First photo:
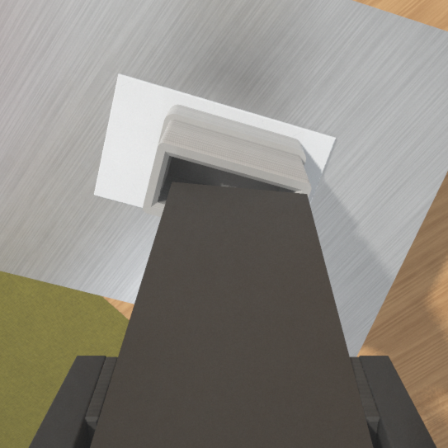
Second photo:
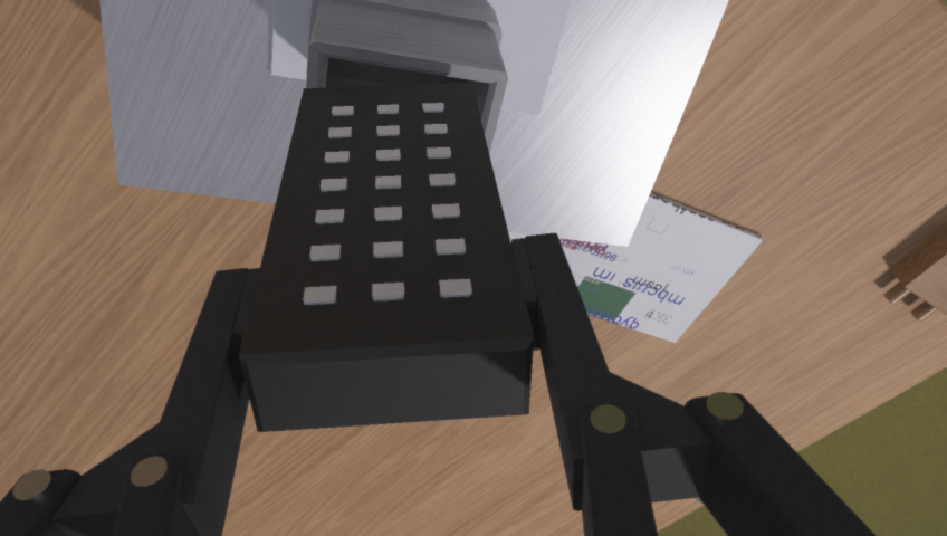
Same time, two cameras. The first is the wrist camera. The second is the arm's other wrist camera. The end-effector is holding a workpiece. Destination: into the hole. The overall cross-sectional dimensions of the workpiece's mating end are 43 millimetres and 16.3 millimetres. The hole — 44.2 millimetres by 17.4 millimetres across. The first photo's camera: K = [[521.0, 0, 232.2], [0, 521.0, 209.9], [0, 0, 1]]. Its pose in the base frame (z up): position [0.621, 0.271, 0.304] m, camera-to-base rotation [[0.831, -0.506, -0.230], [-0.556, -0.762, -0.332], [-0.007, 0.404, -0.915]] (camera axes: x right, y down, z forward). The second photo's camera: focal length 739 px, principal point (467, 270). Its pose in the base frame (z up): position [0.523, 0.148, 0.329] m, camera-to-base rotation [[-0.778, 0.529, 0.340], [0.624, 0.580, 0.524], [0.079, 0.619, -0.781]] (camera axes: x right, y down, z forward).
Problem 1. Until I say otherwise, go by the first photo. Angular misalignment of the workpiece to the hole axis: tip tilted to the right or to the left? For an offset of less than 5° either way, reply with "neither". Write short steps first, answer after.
Tip at (237, 209)
50 mm back along its center line: (235, 301)
If it were straight, that would be at (237, 293)
The difference has a component of 2.3 px to the left
At about 4.18 px/mm, that's 2.3 / 4.18 = 0.6 mm
Its rear end leans asin(0.6 / 50) = 1° that way, so its tip points to the right
=> neither
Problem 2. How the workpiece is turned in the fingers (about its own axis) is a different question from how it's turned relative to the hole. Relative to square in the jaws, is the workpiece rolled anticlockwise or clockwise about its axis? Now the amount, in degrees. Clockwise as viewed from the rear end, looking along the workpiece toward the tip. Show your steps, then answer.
Across its tip, its midline runs from (175, 203) to (299, 214)
Square in the fingers, that would run from (175, 208) to (299, 209)
So it's rolled about 5° clockwise
=> 5° clockwise
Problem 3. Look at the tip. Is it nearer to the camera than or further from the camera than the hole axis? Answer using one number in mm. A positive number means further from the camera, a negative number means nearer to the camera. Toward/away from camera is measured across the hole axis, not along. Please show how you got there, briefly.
The first photo: tip at (237, 209), hole at (226, 198)
The second photo: tip at (390, 113), hole at (404, 102)
Let g be the gap along the axis, d the offset away from the first photo's camera, and s the offset to the right in the first photo
s ≈ 3.8 mm
In the first photo it looks 3.2 mm out along the axis: 0.38 g + 0.92 d - 0.03 s = 3.2
In the second photo it looks 2.6 mm out along the axis: 0.43 g - 0.9 d + 0.08 s = 2.6
Solving: g = 6.9 mm, d = 0.7 mm
=> 0.7
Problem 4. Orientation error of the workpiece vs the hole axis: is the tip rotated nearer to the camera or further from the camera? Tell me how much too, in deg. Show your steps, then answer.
If it were straight, the workpiece would be seen about 24° from end-on
It's seen about 26° from end-on
Its rear end leans 26 - 24 = 2° further from the camera, so its tip points nearer to the camera
=> 2° nearer
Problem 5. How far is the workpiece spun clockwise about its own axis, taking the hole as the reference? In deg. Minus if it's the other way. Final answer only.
-11
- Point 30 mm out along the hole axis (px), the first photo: (224, 239)
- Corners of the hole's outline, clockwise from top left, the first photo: (168, 157), (296, 193), (280, 237), (156, 204)
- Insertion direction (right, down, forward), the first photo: [0.01, -0.40, 0.91]
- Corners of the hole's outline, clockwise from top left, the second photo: (325, 59), (490, 85), (477, 142), (319, 119)
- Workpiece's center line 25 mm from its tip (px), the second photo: (390, 156)
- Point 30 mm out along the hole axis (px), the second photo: (406, 158)
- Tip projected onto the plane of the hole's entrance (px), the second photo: (390, 101)
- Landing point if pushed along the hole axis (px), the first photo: (237, 200)
